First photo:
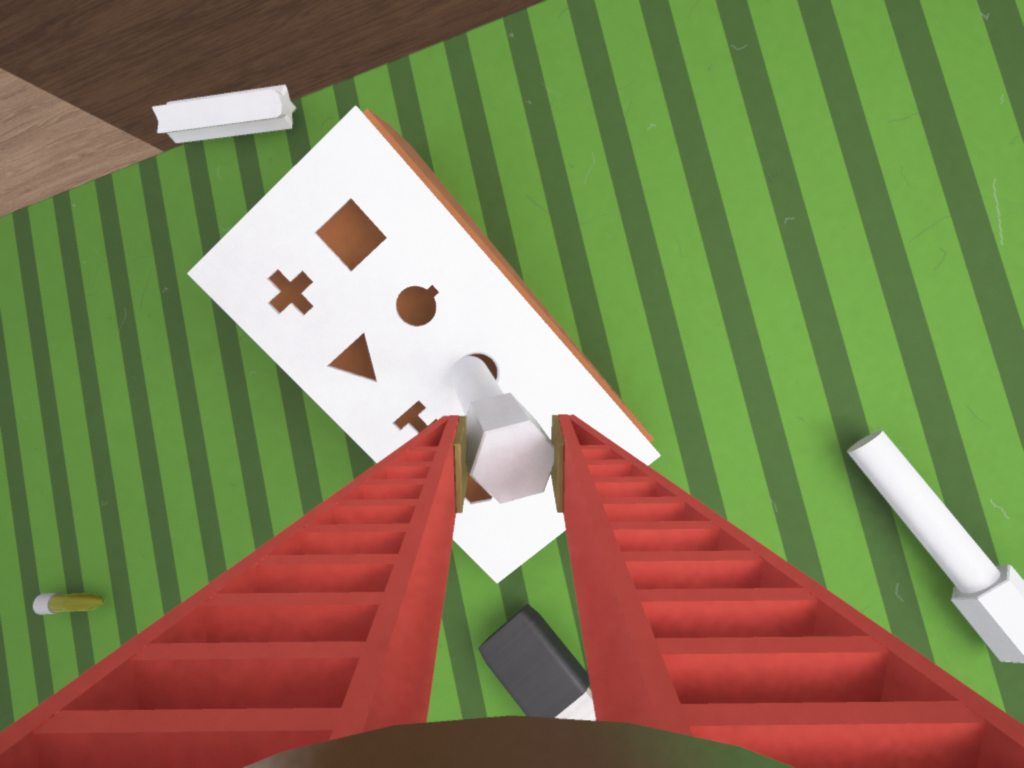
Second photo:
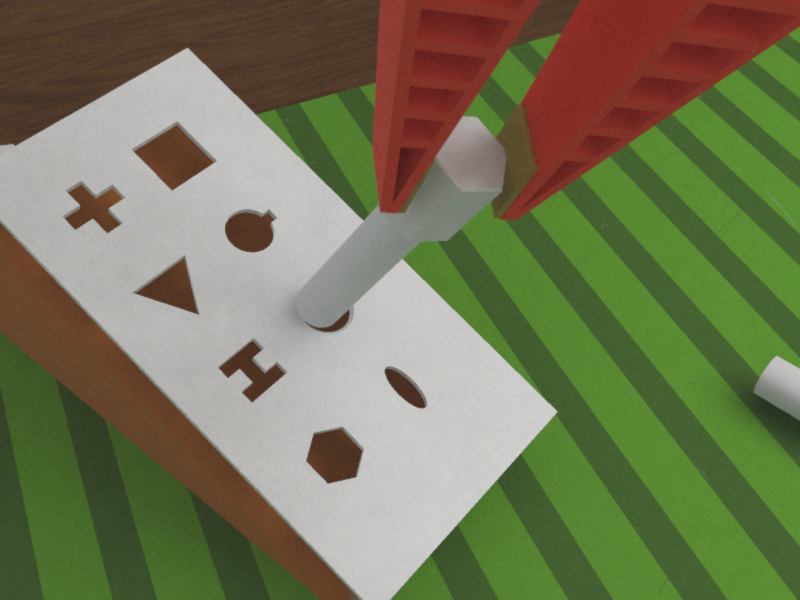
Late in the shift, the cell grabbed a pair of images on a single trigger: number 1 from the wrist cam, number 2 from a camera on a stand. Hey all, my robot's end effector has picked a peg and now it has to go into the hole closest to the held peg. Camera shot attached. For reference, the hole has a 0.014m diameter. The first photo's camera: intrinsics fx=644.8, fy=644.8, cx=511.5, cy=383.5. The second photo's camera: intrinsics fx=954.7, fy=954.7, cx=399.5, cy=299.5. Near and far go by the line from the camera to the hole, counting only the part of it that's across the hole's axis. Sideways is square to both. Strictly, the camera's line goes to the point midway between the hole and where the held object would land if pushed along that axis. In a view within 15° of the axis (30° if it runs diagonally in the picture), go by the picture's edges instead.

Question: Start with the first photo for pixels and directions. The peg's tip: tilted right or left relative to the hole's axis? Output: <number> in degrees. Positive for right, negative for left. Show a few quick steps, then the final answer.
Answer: Tip at [469, 374]
50 mm back along its center line: [493, 421]
If it were straight, that would be at [458, 420]
The difference has a component of 34.3 px right
At about 3.67 px/mm, that's 34.3 / 3.67 = 9.3 mm
Its back end leans asin(9.3 / 50) = 11° that way, so its tip points left
Final answer: -11
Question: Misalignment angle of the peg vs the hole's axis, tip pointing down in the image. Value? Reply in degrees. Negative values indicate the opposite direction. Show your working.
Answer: Tip at [469, 374]
50 mm back along its center line: [493, 421]
If it were straight, that would be at [458, 420]
The difference has a component of 2.0 px down in the image
At about 3.48 px/mm, that's 2.0 / 3.48 = 0.6 mm
Its back end leans asin(0.6 / 50) = 1° that way, so its tip points up in the image
Final answer: -1
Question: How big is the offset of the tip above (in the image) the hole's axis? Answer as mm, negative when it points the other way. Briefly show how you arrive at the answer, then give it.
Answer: Tip at [469, 374], hole at [477, 373]
Gap along the axis ≈ 1.4 mm
Pushed straight in, it lands at [469, 373]
Its miss has a component of 0.2 px down in the image
Scale that way ≈ 2.78 px/mm
Offset = 0.2 / 2.78 = 0.1 mm
Final answer: -0.1
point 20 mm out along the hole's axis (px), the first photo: [474, 388]
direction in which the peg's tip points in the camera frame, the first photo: [-0.19, -0.27, 0.94]
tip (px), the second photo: [317, 305]
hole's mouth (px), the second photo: [326, 307]
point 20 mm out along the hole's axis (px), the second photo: [344, 275]
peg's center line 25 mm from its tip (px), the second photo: [356, 266]
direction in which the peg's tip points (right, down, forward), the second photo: [-0.47, 0.41, 0.78]
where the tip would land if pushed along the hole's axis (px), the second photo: [316, 307]
